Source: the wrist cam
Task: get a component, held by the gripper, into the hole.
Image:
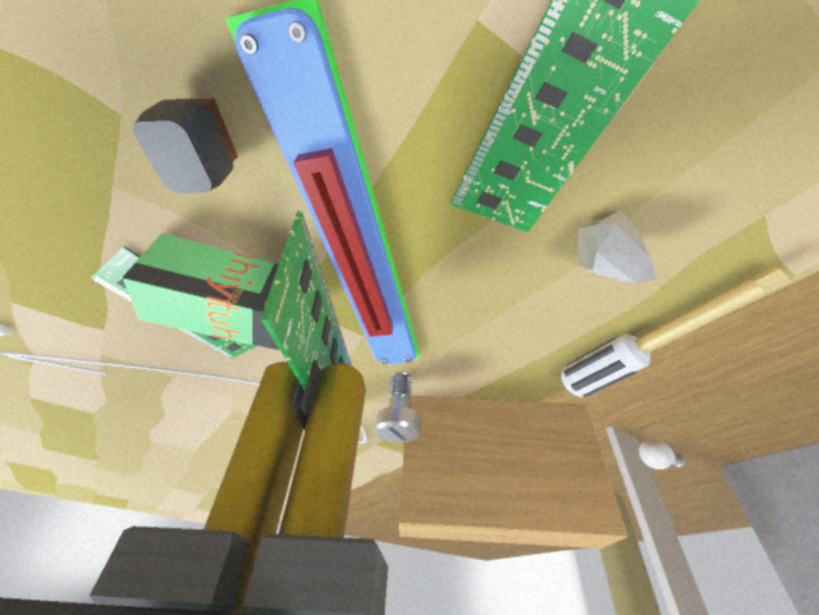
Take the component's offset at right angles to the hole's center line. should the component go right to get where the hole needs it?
yes

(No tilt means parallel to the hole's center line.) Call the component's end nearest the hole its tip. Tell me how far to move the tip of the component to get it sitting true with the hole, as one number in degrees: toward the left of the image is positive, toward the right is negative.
-3.6°

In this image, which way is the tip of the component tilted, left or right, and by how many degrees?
Left, 3.6 degrees

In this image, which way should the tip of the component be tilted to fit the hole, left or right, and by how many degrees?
Right, 3.6 degrees

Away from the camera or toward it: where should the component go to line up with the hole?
Away from it

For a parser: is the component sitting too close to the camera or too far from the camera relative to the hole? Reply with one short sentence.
It is too close to the camera.

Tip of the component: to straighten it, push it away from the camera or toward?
Away

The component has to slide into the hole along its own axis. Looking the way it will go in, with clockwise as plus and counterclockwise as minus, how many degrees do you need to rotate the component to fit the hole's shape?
-9.5°

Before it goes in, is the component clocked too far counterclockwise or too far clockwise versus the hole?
clockwise
